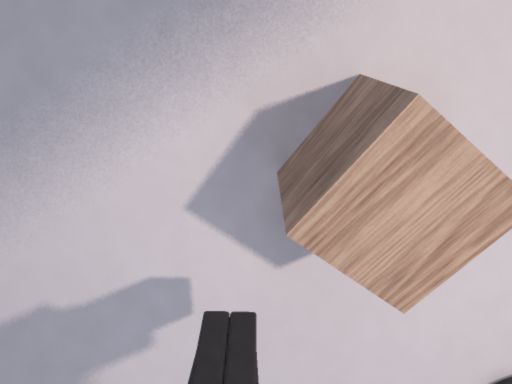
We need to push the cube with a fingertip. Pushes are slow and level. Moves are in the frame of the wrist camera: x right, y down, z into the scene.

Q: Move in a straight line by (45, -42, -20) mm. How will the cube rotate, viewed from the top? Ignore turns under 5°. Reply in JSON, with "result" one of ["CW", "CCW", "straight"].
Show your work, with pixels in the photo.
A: The push goes from (230, 333) to (359, 232).
In the photo, it goes mostly right.
The center of mass is at (380, 185). Projected to the push's height, it's at (395, 203).
The push's line passes through the center of mass.
Pushing right, through the center of mass, slides it with almost no turn.
Answer: {"result": "straight"}

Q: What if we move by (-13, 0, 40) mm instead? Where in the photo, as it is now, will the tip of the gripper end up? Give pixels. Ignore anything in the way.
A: (210, 300)

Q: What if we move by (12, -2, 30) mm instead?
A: (260, 303)

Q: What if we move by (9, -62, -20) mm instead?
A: (250, 174)

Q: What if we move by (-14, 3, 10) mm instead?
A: (198, 330)

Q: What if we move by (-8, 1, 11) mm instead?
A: (213, 323)
